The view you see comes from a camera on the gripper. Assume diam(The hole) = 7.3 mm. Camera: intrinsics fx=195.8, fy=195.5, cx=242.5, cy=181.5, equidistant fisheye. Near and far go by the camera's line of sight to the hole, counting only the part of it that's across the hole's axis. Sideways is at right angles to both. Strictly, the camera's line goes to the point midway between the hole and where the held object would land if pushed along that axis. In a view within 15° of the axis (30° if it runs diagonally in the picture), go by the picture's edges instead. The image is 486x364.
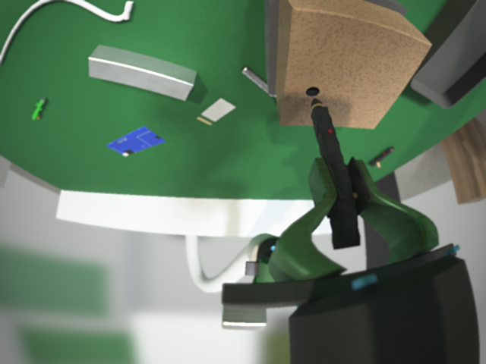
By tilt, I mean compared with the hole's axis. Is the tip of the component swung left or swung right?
It's swung left.
